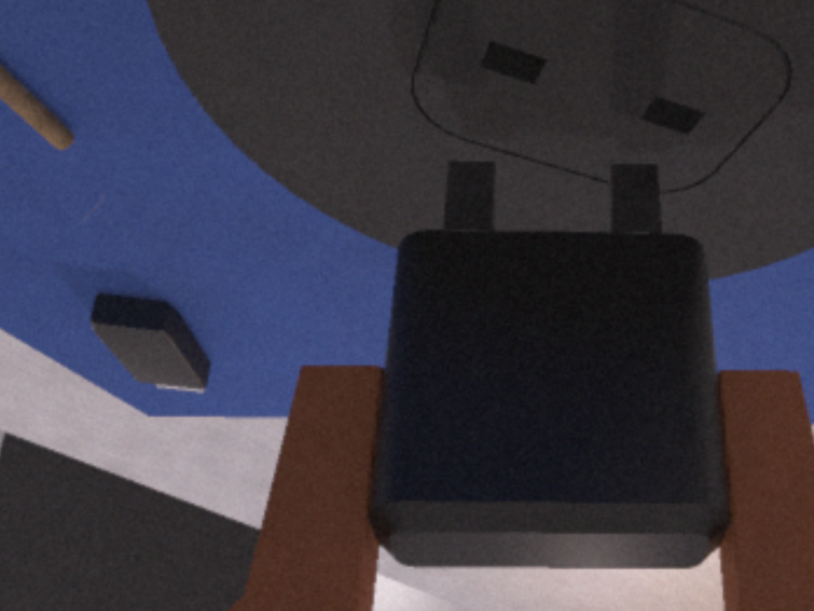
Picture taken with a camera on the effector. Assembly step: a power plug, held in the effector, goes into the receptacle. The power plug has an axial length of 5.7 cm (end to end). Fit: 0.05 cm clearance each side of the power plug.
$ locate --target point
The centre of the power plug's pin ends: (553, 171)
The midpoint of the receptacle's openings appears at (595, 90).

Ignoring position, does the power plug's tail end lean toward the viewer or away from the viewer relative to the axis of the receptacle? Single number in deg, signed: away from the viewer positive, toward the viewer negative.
-12
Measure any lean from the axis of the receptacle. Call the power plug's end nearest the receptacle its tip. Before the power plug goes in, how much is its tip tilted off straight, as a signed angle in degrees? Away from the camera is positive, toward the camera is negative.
+12°
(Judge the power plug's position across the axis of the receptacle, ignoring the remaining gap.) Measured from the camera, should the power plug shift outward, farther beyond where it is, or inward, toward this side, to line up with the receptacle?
Inward
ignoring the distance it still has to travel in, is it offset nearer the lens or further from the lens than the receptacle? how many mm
further from the lens, 11 mm
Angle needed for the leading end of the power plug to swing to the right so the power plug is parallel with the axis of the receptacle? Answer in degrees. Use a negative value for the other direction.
4
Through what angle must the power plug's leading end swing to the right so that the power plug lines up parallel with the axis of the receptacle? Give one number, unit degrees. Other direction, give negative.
4
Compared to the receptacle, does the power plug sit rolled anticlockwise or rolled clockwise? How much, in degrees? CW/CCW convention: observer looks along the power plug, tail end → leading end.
Anticlockwise, 20°
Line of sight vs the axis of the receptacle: 51°
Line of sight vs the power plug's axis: 43°
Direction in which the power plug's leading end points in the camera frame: [0.00, -0.88, 0.47]
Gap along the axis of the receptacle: 5 mm
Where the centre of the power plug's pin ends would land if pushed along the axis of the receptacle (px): (556, 141)
